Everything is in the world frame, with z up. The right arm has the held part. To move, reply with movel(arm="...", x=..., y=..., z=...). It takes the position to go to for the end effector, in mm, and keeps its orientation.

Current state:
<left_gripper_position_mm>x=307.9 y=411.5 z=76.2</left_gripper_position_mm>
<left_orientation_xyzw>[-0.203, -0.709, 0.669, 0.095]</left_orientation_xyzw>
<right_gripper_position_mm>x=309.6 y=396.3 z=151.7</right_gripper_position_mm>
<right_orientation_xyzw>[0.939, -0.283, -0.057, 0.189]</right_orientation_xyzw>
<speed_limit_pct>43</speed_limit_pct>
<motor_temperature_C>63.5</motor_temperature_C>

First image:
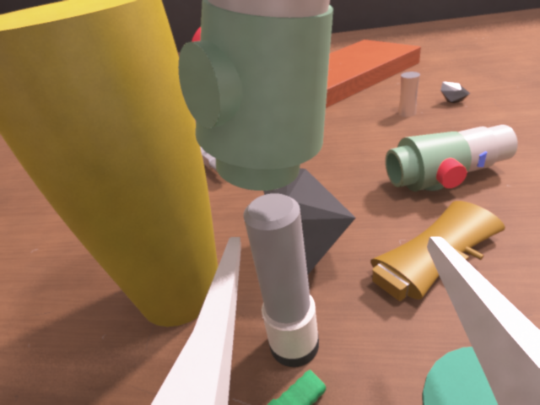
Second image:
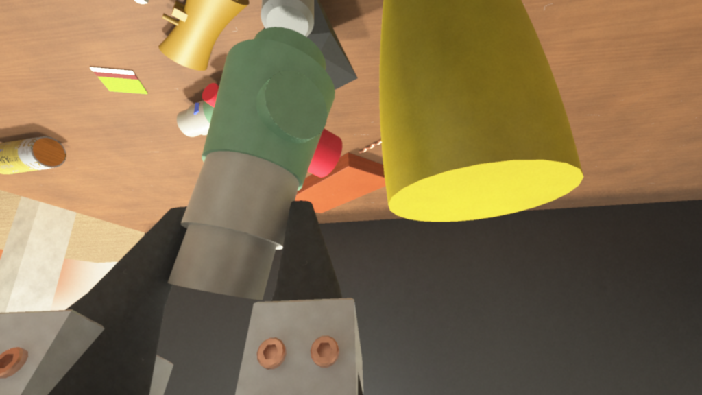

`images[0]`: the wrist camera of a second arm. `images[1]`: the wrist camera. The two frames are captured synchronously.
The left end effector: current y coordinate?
411.5
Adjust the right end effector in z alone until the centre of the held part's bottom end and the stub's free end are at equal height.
movel(arm="right", x=309.6, y=396.3, z=135.3)
